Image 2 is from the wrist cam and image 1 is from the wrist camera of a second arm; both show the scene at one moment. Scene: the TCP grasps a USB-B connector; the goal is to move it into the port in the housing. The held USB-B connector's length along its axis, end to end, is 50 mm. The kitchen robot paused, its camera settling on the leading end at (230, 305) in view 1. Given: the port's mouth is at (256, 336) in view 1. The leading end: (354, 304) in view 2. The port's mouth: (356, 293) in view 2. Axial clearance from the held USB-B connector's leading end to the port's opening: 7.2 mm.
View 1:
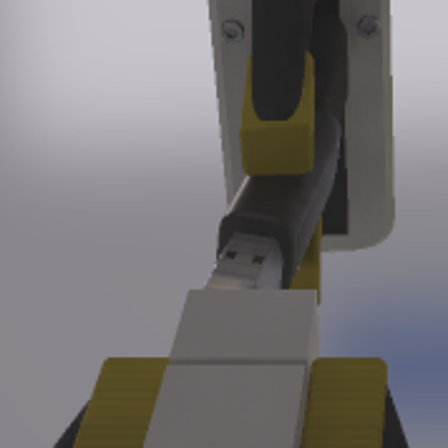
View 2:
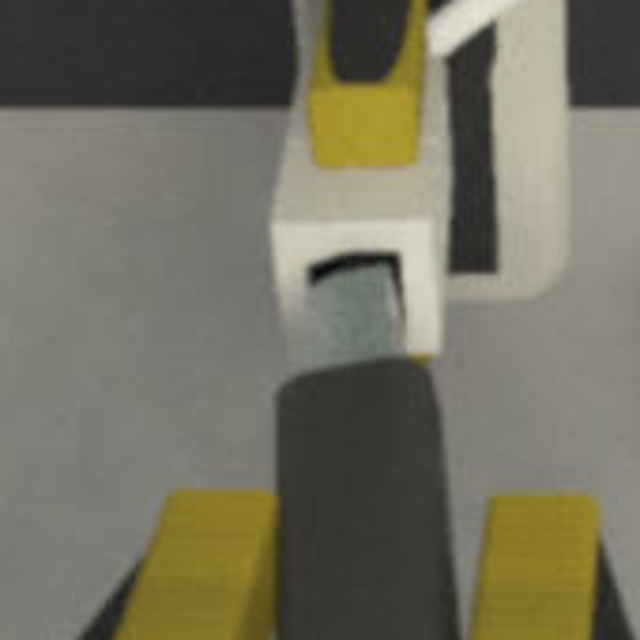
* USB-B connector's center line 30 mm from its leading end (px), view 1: (283, 198)
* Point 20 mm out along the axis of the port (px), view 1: (275, 242)
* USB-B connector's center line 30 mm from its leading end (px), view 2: (367, 579)
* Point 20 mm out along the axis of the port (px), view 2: (338, 441)
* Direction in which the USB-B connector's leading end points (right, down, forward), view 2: [-0.16, -0.59, 0.79]
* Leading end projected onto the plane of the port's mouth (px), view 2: (360, 255)
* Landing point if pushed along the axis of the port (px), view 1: (222, 341)
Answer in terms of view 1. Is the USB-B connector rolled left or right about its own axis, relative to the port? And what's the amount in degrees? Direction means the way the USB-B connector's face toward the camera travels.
Right, 8°
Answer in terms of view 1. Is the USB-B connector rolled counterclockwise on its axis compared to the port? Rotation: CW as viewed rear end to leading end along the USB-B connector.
Yes
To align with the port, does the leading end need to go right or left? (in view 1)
Right
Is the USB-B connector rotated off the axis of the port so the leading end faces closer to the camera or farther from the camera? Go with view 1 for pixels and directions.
Closer
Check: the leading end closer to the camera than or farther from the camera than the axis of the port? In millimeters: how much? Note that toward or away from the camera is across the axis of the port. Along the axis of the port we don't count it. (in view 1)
Farther, 2 mm
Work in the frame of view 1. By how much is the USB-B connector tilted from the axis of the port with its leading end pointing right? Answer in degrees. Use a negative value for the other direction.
-7
